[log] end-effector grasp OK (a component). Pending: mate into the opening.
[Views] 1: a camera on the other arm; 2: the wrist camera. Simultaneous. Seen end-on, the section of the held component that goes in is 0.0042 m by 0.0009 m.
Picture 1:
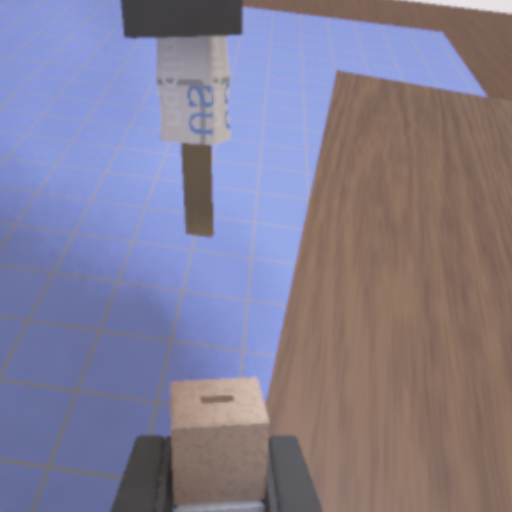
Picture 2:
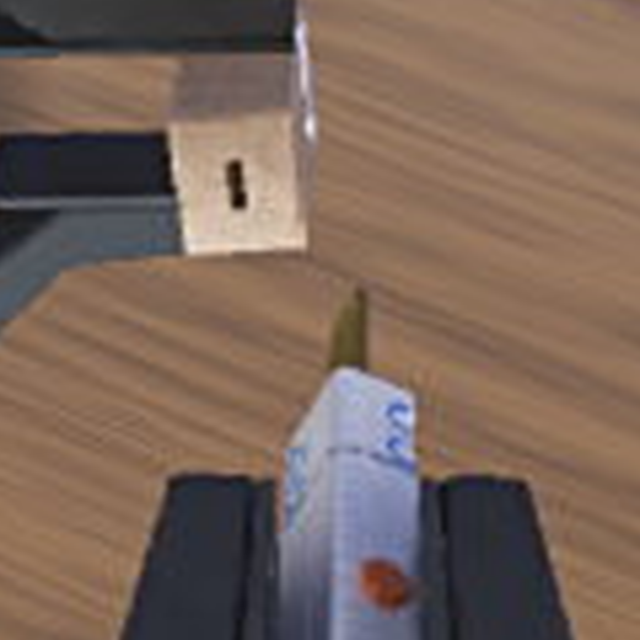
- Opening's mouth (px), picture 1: [217, 399]
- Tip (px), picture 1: [199, 235]
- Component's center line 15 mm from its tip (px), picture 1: [195, 130]
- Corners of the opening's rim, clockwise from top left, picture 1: [200, 396], [233, 395], [234, 401], [201, 403]
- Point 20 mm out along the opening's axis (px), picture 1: [218, 275]
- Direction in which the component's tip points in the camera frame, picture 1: [0.03, 0.92, 0.40]
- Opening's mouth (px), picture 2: [236, 185]
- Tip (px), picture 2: [349, 310]
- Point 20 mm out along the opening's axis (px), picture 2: [213, 325]
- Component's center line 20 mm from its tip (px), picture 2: [347, 497]
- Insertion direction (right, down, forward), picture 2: [0.03, -0.41, 0.91]
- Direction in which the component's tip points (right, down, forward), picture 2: [0.01, -0.38, 0.93]
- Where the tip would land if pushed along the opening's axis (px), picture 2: [353, 159]
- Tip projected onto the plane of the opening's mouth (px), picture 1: [200, 359]
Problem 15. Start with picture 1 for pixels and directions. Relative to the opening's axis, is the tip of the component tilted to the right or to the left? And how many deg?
2° right
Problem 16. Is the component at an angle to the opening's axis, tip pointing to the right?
Yes
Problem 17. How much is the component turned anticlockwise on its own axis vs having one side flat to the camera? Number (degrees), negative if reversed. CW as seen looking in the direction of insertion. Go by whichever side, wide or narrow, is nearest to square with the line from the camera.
-29
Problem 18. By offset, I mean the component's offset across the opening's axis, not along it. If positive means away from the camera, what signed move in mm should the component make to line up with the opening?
-9.9 mm
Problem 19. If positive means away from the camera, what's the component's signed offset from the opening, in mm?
+9.9 mm
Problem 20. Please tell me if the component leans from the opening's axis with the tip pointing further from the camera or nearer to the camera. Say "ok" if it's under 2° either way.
ok
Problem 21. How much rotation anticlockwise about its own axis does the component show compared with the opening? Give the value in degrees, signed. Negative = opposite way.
-31
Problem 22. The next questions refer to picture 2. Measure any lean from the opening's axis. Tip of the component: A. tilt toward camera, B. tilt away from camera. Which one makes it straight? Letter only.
A
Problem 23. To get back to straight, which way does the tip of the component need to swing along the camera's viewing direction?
Toward the camera
